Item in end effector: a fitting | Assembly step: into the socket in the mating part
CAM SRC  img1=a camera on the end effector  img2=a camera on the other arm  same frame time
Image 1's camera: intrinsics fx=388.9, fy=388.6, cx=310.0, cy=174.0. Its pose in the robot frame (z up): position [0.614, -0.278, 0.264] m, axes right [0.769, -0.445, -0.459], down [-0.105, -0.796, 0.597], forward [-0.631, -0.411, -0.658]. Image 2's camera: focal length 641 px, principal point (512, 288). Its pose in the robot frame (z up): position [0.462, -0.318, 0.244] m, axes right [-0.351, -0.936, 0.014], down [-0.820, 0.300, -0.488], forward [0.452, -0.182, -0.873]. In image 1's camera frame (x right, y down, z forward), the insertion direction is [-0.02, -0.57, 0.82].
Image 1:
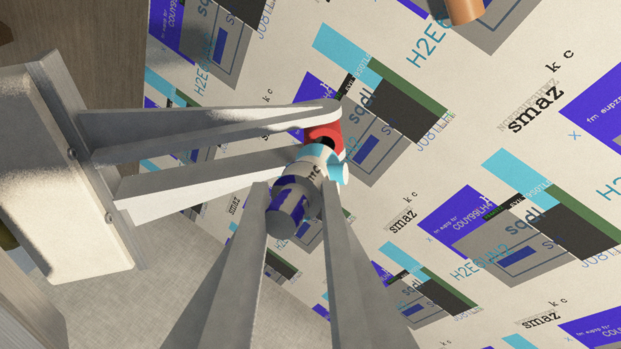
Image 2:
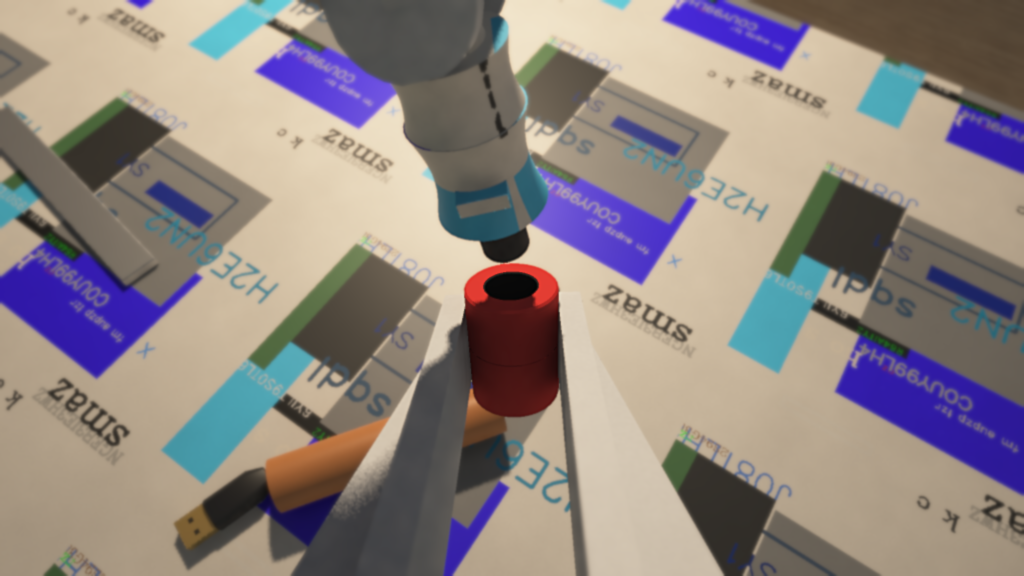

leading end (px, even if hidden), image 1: (324, 154)
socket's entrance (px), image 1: (323, 145)
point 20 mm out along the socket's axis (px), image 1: (326, 172)
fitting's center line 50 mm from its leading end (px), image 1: (282, 218)
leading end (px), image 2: (506, 246)
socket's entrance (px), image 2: (511, 285)
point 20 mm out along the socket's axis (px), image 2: (506, 180)
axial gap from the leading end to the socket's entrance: 8 mm
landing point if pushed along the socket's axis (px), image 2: (508, 285)
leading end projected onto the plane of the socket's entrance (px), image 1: (323, 145)
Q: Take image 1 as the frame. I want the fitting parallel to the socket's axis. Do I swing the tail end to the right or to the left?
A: right
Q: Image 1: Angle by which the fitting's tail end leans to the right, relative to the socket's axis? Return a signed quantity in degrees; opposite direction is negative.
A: -16.4
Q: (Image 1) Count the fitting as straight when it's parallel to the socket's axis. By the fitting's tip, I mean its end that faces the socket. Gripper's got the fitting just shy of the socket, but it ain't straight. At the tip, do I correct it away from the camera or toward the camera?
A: Toward
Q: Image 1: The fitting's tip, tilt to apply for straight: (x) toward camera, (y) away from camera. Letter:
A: x
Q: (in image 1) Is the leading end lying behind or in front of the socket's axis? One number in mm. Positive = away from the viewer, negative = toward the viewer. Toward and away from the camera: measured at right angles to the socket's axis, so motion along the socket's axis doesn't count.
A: 0
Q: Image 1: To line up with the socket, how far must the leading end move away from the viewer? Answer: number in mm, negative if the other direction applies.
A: 0
